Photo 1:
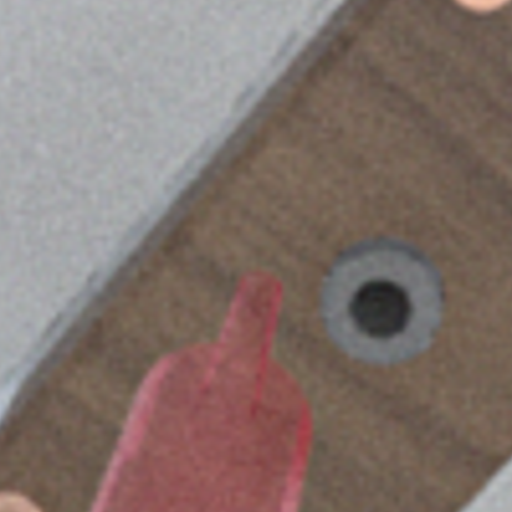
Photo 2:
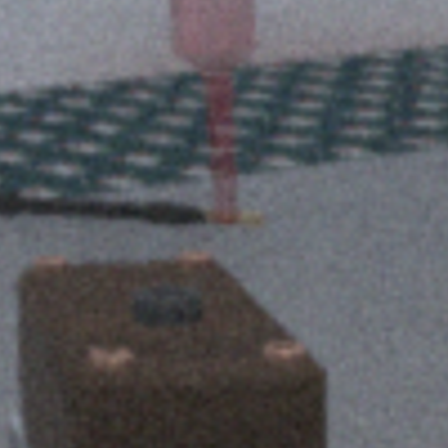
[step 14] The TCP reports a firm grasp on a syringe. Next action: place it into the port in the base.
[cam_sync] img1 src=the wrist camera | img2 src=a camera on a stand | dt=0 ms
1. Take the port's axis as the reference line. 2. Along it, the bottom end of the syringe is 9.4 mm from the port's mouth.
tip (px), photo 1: (260, 289)
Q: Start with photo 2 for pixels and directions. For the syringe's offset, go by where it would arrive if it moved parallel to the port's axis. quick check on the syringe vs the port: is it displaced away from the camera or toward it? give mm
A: away from the camera, 4 mm
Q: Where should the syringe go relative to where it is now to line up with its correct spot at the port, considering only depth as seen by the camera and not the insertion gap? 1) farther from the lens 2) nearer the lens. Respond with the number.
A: 2
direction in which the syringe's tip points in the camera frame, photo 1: [0.17, -0.35, 0.92]
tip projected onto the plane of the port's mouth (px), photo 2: (228, 286)
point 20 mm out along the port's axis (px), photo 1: (366, 393)
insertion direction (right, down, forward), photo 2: [0.03, 1.00, 0.05]
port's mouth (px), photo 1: (380, 309)
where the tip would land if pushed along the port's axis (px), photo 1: (272, 255)
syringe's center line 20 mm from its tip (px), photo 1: (230, 395)
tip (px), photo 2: (227, 222)
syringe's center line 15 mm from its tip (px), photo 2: (220, 118)
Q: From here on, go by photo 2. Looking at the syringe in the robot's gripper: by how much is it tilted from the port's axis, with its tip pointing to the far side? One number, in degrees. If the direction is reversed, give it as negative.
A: -3
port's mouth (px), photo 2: (166, 291)
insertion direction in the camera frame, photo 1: [0.17, -0.28, 0.94]
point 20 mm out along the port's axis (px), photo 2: (163, 153)
